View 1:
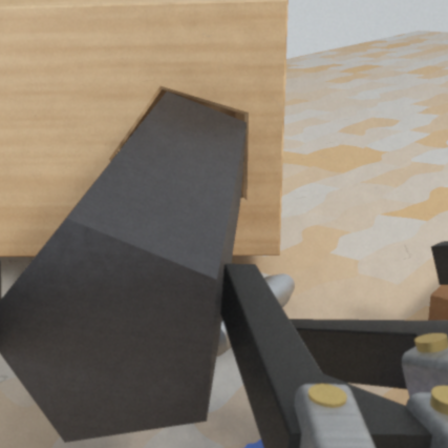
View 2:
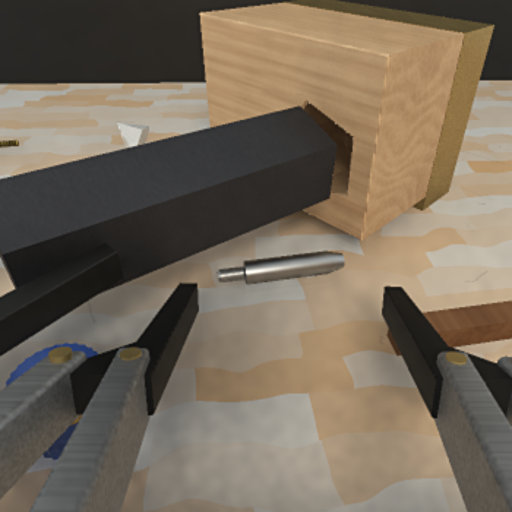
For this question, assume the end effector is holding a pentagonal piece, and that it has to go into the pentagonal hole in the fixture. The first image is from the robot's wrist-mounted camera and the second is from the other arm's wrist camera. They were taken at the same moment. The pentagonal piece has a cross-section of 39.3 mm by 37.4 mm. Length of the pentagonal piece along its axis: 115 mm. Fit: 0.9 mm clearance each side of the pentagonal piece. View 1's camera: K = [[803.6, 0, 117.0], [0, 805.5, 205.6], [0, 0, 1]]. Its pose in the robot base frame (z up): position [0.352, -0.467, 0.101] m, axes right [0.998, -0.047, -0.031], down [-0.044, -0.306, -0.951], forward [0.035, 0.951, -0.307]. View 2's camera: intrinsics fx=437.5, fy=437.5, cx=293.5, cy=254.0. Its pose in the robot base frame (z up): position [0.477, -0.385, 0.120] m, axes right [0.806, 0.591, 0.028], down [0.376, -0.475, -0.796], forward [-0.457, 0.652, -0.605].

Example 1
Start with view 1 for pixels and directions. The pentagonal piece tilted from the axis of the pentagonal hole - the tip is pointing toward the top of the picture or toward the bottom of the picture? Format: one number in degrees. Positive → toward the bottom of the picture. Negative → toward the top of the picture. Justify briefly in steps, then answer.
Tip at [185, 159]
50 mm back along its center line: [162, 212]
If it were straight, that would be at [187, 214]
The difference has a component of 1.1 px toward the top of the picture
At about 4.09 px/mm, that's 1.1 / 4.09 = 0.3 mm
Its tail end leans asin(0.3 / 50) = 0° that way
Final answer: 0
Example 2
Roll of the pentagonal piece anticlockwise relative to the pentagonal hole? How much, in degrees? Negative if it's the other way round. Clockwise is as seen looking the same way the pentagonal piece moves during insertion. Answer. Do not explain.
-3
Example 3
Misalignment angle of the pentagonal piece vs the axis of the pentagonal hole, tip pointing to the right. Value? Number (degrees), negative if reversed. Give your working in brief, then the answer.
Tip at [185, 159]
50 mm back along its center line: [162, 212]
If it were straight, that would be at [187, 214]
The difference has a component of 25.8 px to the left
At about 4.31 px/mm, that's 25.8 / 4.31 = 6.0 mm
Its tail end leans asin(6.0 / 50) = 7° that way, so its tip points to the right
Final answer: 7
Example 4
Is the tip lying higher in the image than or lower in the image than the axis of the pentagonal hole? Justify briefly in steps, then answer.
Tip at [185, 159], pentagonal hole at [185, 158]
Gap along the axis ≈ 6.6 mm
Pushed straight in, it lands at [185, 154]
Its miss has a component of 4.2 px toward the top of the picture
Scale that way ≈ 3.25 px/mm
Offset = 4.2 / 3.25 = 1.3 mm
Final answer: Higher
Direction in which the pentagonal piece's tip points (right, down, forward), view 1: [0.19, -0.30, 0.94]
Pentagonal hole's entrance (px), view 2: [316, 154]
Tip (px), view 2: [306, 156]
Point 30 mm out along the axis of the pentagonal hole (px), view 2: [266, 176]
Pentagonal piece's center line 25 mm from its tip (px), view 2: [258, 172]
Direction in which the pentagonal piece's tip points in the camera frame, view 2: [0.76, -0.37, 0.53]
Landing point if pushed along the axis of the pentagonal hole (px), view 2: [316, 151]
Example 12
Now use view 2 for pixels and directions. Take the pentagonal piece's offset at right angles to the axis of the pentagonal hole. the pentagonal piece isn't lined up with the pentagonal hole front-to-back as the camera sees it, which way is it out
forward, toward the camera
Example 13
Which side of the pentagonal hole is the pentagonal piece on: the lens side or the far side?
the lens side
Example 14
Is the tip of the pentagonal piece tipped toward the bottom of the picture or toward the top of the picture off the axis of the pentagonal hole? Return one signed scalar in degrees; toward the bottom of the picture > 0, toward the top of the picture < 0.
4
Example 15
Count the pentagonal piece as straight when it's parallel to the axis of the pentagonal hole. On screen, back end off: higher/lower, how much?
Higher, 4°
